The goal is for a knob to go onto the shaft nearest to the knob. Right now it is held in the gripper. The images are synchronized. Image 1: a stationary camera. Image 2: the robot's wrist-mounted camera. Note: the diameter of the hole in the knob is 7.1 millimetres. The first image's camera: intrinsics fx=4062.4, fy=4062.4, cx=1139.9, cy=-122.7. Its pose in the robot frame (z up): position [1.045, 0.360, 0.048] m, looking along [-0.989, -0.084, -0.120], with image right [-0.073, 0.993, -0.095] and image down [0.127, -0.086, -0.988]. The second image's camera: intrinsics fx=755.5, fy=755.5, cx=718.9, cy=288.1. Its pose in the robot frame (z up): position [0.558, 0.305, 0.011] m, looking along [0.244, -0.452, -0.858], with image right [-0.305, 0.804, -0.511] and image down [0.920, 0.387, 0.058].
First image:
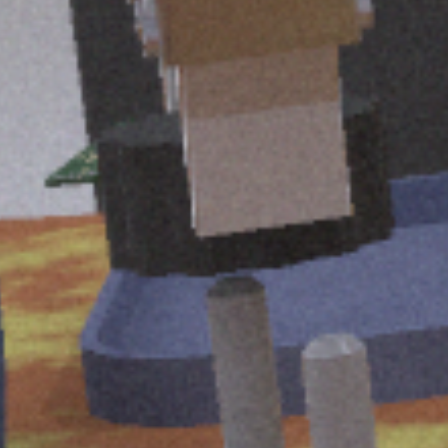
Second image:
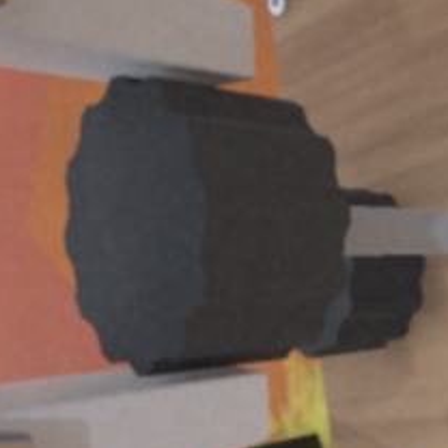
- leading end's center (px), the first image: [254, 247]
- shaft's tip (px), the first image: [233, 278]
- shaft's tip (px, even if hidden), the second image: [285, 230]
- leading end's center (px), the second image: [270, 229]
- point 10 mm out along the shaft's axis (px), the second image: [200, 229]
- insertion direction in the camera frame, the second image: [0.51, -0.06, 0.86]
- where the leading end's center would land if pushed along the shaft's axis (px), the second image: [297, 229]
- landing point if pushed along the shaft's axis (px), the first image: [257, 275]
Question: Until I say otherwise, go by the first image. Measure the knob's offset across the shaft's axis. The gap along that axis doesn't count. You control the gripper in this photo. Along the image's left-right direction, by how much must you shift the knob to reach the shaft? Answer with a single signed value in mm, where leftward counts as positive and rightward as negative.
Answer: +3 mm
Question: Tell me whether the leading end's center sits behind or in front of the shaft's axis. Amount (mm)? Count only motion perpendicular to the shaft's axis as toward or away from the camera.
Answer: 0 mm
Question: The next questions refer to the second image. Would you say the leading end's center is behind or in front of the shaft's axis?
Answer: in front
